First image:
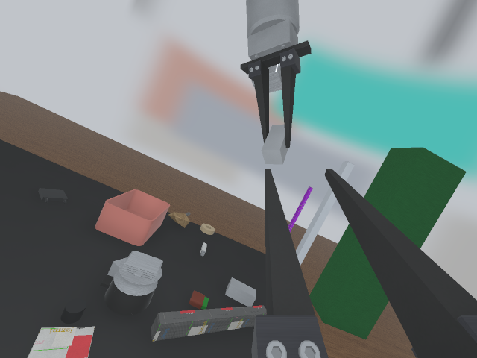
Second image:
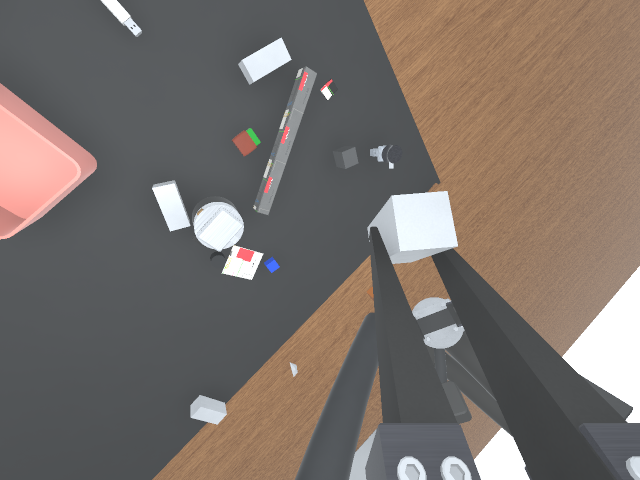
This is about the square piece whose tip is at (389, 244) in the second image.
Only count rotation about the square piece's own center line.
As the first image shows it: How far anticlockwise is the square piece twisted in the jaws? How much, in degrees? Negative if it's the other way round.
-5.0
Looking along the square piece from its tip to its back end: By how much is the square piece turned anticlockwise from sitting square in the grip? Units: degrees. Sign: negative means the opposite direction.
-5.0
